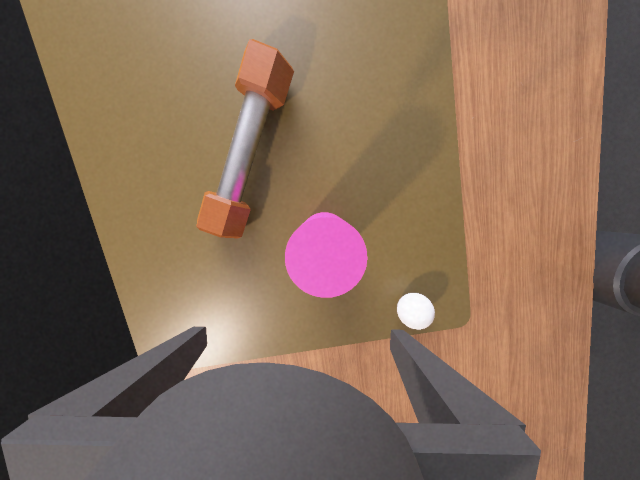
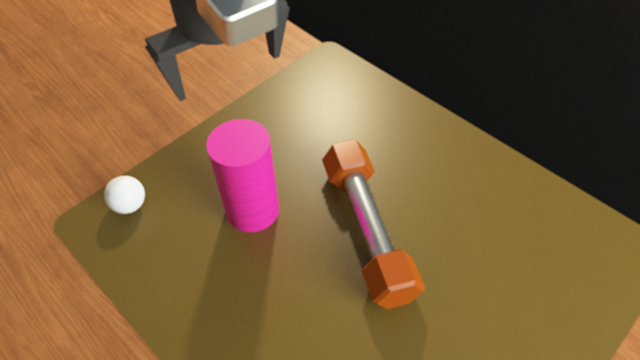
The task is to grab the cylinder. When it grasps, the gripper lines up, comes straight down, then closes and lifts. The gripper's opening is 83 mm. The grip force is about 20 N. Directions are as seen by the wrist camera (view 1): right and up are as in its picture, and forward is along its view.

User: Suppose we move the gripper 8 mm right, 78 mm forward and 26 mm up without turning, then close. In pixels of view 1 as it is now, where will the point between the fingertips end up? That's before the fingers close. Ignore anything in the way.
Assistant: (317, 262)

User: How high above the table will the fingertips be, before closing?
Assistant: 77 mm

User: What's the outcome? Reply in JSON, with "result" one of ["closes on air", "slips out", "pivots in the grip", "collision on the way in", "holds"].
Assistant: {"result": "holds"}
